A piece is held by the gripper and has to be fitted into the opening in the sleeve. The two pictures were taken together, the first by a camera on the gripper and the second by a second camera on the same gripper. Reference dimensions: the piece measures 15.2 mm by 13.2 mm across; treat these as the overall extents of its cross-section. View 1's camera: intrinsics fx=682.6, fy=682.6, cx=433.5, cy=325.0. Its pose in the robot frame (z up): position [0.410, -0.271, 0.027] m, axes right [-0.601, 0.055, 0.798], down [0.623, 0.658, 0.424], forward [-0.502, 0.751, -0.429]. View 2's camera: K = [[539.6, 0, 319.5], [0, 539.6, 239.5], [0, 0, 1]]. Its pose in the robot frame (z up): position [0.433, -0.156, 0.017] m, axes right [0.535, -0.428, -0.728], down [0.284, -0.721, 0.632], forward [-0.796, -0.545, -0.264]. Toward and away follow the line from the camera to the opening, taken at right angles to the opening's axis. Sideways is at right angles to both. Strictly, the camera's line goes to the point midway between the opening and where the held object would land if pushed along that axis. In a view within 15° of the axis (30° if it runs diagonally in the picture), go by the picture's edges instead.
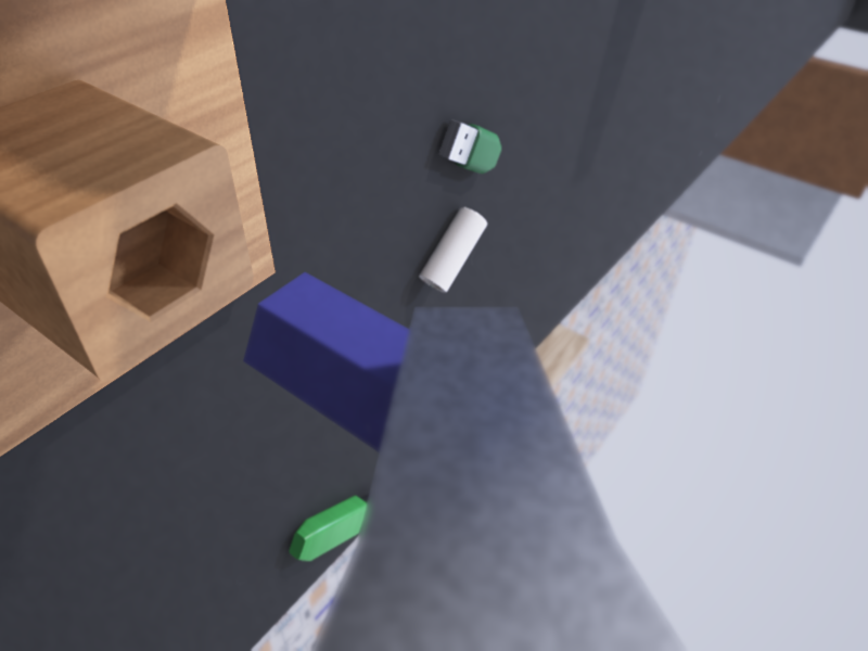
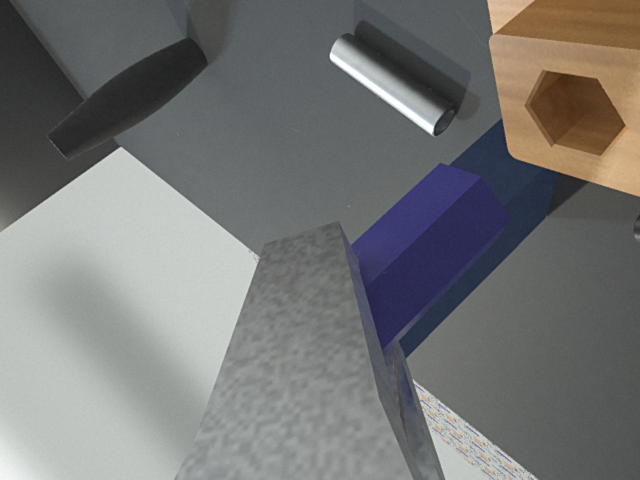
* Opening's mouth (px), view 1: (163, 264)
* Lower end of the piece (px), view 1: (289, 327)
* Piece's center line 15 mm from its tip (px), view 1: (378, 381)
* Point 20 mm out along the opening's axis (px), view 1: (261, 324)
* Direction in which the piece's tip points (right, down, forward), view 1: [-0.79, -0.42, 0.44]
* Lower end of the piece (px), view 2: (468, 202)
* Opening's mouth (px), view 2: (572, 116)
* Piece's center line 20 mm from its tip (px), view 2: (378, 290)
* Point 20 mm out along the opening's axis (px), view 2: (492, 191)
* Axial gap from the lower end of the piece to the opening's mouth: 23.3 mm
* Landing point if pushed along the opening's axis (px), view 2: (562, 114)
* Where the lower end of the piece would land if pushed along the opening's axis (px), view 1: (173, 257)

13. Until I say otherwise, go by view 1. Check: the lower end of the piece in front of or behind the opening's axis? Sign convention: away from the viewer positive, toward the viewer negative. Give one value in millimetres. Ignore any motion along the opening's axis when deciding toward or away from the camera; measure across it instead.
0.8

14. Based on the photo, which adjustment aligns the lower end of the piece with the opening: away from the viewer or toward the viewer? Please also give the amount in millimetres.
Toward, 0.8 mm

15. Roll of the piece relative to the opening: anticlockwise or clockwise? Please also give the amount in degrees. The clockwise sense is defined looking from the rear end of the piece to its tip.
0°

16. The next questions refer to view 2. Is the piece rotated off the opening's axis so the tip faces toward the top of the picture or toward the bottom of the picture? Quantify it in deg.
Up, 1°
